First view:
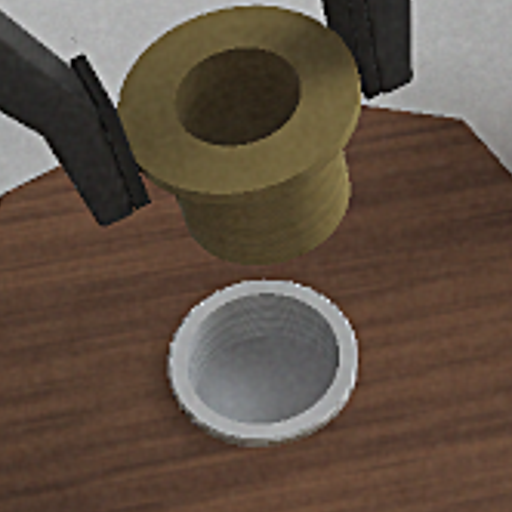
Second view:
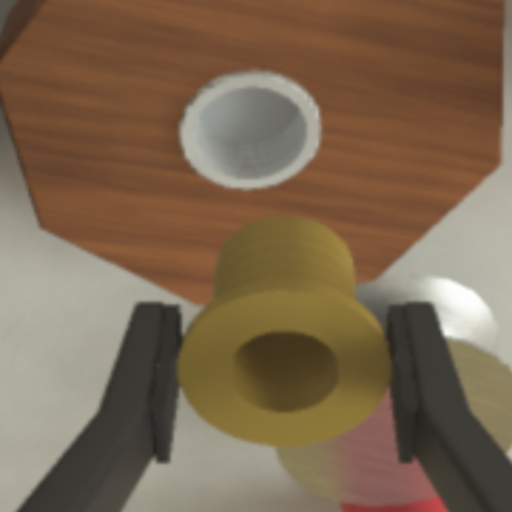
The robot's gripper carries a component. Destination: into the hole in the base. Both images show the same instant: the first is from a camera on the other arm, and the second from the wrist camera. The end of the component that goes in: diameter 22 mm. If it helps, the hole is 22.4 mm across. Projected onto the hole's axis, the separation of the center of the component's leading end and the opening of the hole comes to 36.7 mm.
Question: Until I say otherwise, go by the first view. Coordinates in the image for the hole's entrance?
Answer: (262, 357)
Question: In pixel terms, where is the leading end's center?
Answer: (266, 196)
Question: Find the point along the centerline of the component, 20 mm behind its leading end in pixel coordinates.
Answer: (238, 96)
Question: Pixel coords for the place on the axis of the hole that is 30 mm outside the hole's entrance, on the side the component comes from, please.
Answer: (246, 238)
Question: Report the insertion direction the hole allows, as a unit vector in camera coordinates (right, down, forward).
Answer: [0.00, 0.57, 0.82]
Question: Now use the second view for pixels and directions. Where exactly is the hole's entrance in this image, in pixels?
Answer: (250, 134)
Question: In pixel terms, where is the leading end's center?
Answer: (284, 271)
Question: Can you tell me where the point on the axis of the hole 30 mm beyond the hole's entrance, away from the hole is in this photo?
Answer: (259, 244)
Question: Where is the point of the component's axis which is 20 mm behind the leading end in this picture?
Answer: (284, 371)
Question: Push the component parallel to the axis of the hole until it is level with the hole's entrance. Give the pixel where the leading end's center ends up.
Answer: (269, 132)
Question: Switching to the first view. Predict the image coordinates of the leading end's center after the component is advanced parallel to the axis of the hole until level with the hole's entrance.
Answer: (283, 345)
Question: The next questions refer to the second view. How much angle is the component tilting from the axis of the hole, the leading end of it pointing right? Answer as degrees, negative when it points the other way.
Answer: 4.4
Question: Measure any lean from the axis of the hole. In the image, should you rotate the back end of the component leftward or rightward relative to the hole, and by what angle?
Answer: Rightward, 4.4°
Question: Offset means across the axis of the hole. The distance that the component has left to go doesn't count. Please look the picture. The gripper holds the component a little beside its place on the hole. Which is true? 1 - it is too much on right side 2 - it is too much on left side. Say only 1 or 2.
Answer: 1
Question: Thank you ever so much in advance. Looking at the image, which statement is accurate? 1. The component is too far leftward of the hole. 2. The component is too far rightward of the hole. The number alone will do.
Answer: 2
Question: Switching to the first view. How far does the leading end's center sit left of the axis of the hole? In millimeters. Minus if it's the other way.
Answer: -3
